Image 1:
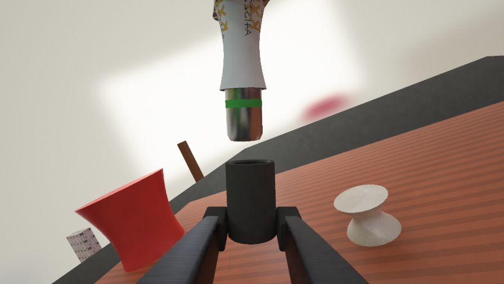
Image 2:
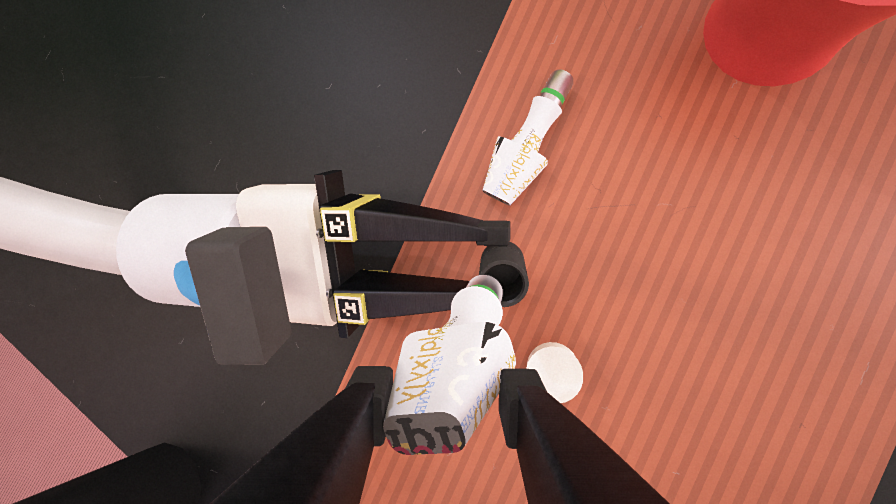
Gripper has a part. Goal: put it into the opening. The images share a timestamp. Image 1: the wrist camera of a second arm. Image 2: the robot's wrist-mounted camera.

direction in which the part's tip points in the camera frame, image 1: [0.03, 0.99, 0.15]
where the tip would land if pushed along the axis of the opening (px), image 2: (486, 281)
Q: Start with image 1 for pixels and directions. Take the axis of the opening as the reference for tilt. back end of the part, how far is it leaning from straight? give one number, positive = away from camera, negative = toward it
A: -8°
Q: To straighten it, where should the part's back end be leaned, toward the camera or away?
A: It should be leaned away from the camera.
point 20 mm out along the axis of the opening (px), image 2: (503, 303)
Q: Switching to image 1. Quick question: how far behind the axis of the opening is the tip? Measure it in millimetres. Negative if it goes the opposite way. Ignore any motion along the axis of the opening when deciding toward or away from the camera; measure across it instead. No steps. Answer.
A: -7.3
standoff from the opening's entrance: 10.1 mm
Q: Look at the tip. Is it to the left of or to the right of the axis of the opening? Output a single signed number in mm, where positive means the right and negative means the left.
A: -1.8
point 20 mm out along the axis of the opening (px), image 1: (248, 117)
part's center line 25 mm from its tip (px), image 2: (473, 316)
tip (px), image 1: (245, 139)
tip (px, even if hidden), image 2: (485, 289)
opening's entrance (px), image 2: (503, 284)
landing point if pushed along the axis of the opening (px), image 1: (245, 163)
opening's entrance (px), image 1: (249, 161)
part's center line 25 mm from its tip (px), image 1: (242, 77)
